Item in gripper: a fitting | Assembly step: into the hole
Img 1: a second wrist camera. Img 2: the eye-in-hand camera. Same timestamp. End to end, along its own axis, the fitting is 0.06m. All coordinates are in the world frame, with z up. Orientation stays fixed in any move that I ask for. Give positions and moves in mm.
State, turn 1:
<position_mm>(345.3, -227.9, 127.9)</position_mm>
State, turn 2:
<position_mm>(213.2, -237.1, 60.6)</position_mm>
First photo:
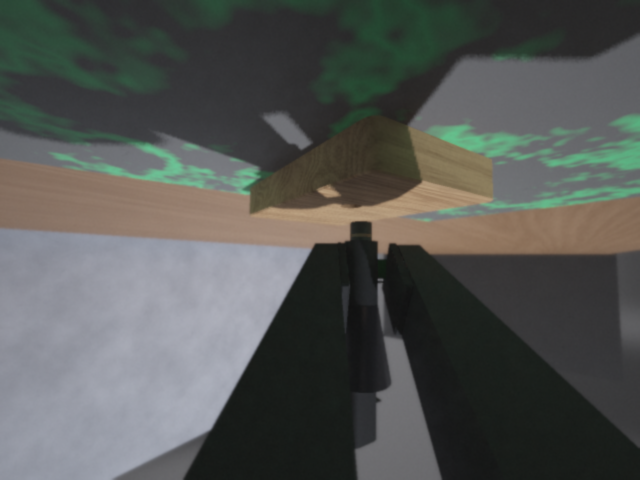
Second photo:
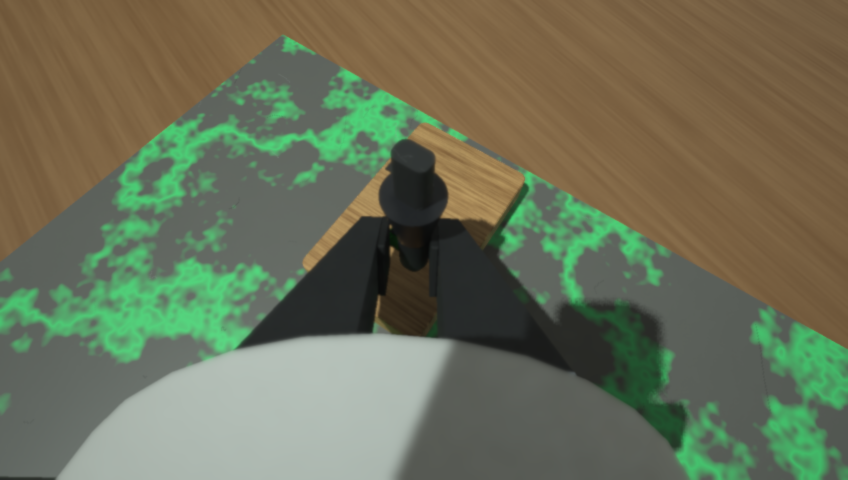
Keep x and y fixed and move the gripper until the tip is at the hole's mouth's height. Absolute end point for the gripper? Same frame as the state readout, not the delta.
(213.2, -237.1, 53.2)
